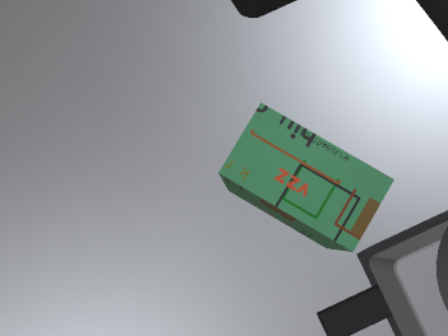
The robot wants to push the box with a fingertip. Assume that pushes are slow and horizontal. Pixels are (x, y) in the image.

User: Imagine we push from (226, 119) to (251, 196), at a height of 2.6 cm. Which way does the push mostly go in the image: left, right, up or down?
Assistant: down

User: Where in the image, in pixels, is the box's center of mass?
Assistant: (298, 186)

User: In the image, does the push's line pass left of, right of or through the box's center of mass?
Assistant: Left of it

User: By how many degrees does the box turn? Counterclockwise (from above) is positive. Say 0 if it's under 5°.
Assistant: 23
